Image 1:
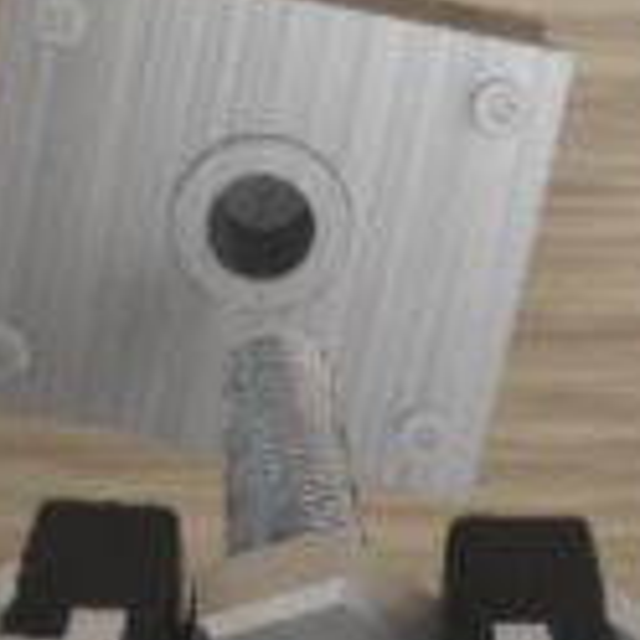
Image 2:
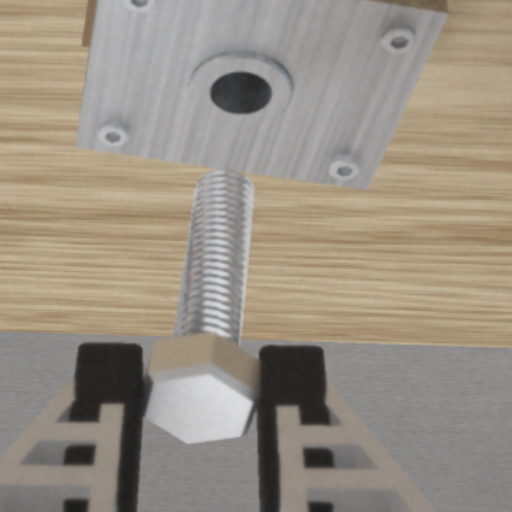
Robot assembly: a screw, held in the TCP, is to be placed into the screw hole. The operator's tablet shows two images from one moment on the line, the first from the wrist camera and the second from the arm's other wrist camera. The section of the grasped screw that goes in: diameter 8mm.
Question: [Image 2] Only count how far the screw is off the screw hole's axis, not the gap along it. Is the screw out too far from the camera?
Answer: No
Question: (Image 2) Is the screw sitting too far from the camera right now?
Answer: No
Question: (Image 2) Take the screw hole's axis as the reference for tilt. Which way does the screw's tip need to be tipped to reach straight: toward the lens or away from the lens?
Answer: Toward the lens, by 9°.
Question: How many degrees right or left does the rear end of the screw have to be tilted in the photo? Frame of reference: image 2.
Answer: 3° right.
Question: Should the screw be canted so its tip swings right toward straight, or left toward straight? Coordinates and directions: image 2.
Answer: Left
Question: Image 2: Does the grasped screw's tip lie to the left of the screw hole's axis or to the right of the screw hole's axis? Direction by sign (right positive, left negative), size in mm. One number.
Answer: -1.9
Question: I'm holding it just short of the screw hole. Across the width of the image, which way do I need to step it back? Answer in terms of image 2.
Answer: To the right.
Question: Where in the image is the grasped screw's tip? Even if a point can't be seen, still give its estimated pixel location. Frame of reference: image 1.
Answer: (278, 375)
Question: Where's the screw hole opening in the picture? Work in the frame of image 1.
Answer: (260, 228)
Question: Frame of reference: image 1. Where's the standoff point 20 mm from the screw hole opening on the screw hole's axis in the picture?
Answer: (253, 286)
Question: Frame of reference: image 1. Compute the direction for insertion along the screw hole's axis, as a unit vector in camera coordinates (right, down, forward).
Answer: [0.00, -0.07, 1.00]
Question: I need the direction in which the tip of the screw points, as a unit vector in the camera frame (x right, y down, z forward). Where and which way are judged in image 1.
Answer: [-0.06, -0.23, 0.97]
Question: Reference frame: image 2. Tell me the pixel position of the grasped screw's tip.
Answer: (225, 189)
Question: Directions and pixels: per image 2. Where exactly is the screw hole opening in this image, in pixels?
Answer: (240, 93)
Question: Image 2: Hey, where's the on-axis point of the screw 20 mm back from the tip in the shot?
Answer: (211, 301)
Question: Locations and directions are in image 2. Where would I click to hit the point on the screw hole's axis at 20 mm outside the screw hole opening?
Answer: (238, 199)
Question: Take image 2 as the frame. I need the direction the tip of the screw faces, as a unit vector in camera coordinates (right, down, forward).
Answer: [0.08, -0.63, 0.77]
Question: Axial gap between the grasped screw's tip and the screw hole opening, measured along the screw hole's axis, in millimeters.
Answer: 22.8 mm
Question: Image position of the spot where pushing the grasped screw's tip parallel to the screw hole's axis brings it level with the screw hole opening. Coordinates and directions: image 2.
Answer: (228, 66)
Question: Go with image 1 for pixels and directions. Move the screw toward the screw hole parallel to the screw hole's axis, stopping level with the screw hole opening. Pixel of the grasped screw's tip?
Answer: (281, 294)
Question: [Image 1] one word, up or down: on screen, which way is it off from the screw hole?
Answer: down
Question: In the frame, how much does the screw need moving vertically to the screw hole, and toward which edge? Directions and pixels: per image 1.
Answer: 5.7 mm, toward the top edge
